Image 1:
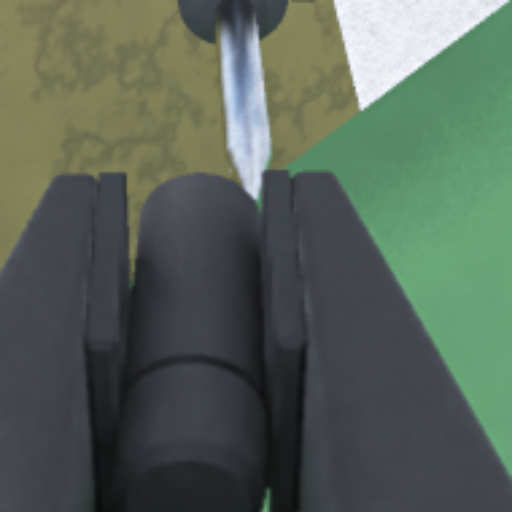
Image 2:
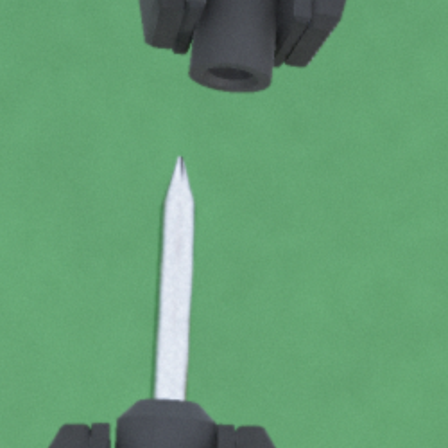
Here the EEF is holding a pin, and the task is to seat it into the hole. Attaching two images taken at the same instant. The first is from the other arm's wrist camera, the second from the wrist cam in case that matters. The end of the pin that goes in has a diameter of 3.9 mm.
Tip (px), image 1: (252, 202)
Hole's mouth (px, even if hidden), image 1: (200, 224)
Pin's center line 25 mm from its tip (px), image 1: (235, 24)
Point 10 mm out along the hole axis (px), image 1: (203, 150)
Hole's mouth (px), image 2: (229, 78)
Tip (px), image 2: (180, 157)
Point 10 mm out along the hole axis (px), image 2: (220, 166)
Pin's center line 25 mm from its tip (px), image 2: (169, 385)
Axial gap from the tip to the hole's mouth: 9 mm
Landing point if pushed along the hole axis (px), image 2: (189, 84)
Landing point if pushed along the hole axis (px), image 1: (253, 267)
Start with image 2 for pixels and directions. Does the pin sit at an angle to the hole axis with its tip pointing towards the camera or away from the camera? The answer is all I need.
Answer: Away
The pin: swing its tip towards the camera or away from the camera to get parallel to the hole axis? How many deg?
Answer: Towards, 6°
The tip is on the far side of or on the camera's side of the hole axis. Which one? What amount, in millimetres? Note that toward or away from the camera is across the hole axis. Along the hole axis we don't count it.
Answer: Far side, 3 mm
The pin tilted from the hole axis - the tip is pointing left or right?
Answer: Left
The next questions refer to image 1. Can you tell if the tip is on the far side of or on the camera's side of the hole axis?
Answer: Far side
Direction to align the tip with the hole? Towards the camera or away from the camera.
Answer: Towards
